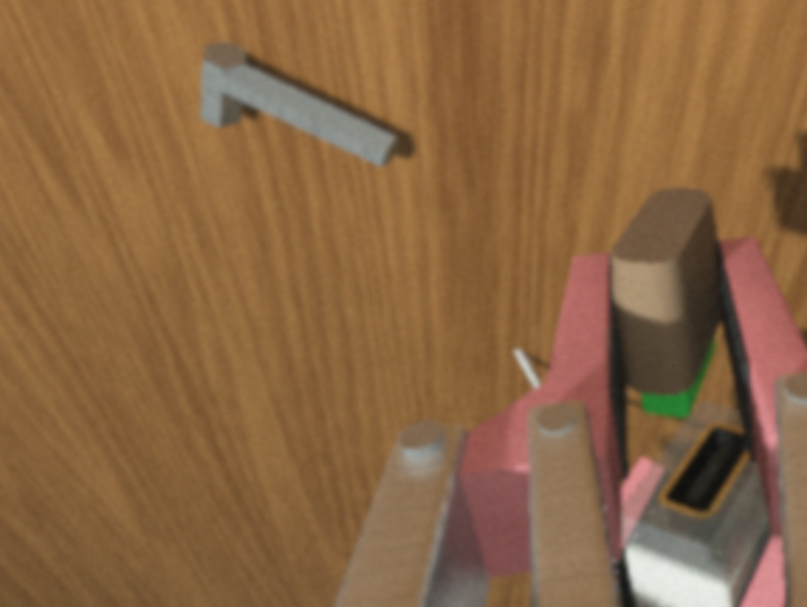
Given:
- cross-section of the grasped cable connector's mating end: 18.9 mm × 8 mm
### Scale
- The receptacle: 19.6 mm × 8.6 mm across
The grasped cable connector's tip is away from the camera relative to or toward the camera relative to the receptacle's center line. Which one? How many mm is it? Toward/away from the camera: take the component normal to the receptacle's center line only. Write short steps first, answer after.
Leading end at (681, 377), receptacle at (710, 467)
Gap along the axis ≈ 20.9 mm
Pushed straight in, it lands at (694, 471)
Its miss has a component of 2.3 px toward the camera
Scale that way ≈ 4.17 px/mm
Offset = 2.3 / 4.17 = 0.6 mm
Final answer: toward, 0.6 mm
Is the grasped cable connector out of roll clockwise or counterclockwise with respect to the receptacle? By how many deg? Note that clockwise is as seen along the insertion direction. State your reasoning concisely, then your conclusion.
Across its leading end, its midline runs from (658, 375) to (704, 380)
Matched to the receptacle, that would run from (661, 372) to (702, 383)
So it's rolled about 13° counterclockwise
Final answer: counterclockwise, 13°
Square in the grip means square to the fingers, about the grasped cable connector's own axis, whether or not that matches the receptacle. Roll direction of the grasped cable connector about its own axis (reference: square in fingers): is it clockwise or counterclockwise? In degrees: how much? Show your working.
Across its leading end, its midline runs from (658, 375) to (704, 380)
Square in the fingers, that would run from (657, 380) to (704, 374)
So it's rolled about 20° clockwise
Final answer: clockwise, 20°
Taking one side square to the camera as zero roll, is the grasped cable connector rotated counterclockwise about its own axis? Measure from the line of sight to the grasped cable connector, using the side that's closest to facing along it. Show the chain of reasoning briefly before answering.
Across its leading end, its midline runs from (658, 375) to (704, 380)
Square to the camera, that would run from (657, 380) to (704, 374)
So it's rolled about 20° clockwise
Final answer: no
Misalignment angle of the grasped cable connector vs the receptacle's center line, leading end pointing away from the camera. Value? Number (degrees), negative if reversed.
1
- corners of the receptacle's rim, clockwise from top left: (713, 425), (754, 437), (706, 515), (662, 499)
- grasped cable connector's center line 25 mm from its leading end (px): (666, 248)
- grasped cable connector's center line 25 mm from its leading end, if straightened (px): (663, 248)
